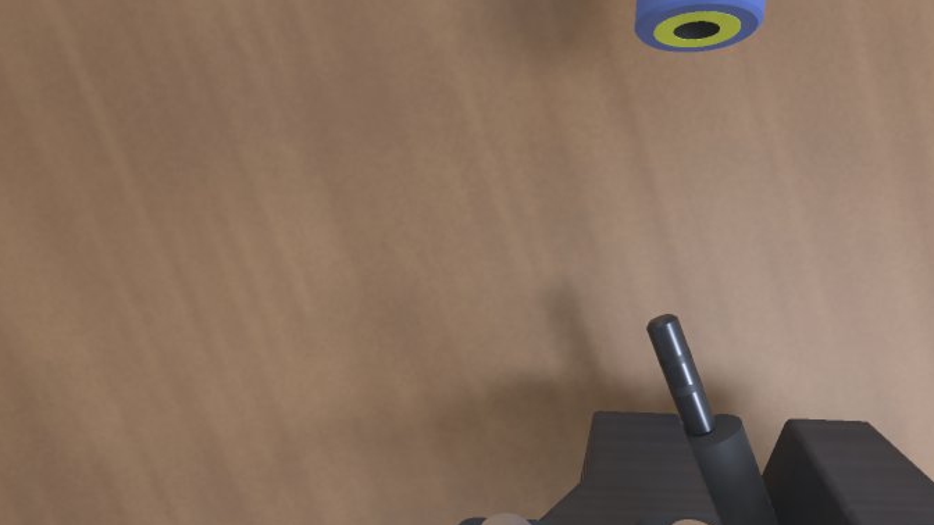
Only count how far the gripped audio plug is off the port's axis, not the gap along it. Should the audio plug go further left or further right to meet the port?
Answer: right
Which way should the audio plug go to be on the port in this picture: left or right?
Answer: right
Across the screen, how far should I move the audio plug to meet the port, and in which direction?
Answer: 1.0 mm to the right
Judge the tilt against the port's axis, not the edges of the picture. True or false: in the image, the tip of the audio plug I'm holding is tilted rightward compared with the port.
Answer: False
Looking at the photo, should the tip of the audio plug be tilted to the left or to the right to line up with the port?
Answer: To the right.
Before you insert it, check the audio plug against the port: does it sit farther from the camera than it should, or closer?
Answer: Farther
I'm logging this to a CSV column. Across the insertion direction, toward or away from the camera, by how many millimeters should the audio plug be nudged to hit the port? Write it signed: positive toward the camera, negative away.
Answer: 4.7
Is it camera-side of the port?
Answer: No.
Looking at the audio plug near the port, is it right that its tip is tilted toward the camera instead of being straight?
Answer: Yes
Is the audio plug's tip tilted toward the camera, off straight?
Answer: Yes.
